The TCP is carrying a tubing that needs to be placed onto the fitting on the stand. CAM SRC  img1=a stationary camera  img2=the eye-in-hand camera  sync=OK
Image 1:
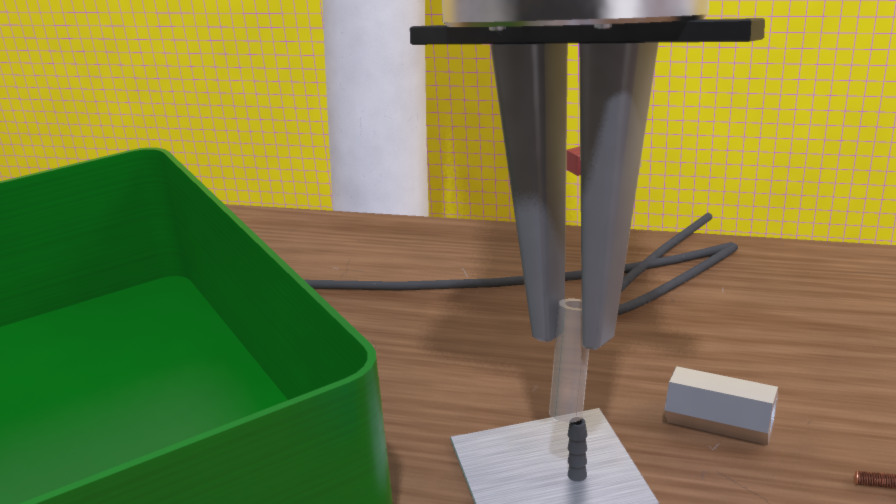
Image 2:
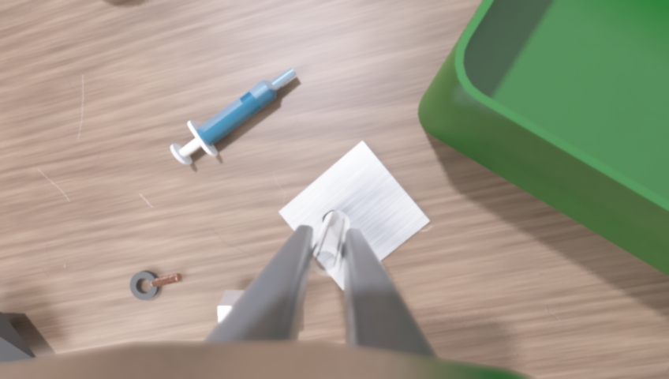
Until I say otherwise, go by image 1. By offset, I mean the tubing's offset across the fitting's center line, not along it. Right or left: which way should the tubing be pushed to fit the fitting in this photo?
It should be pushed to the right.
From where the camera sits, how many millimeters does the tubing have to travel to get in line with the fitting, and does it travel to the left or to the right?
4 mm, to the right
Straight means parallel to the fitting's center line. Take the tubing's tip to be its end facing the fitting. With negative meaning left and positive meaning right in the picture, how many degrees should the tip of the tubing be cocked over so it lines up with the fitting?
5°
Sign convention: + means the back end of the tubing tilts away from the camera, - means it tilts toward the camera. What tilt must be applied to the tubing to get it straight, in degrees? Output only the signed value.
-11
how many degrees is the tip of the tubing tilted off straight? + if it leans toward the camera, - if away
+11°
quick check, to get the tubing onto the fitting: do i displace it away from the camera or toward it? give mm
toward the camera, 2 mm
